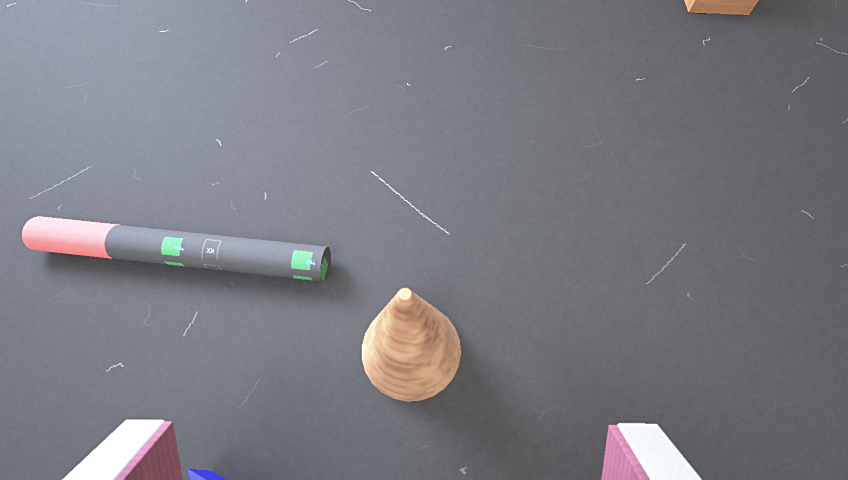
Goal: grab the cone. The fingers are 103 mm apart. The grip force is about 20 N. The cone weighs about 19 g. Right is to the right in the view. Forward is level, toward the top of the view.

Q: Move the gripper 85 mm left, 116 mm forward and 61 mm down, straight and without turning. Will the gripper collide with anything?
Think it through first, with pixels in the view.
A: Path of the gripper's tip: [390, 459] to [235, 205]
Height above the table: 68 mm to 8 mm
After 71 mm, a finger hits the cone at [437, 327].
Answer: Yes.
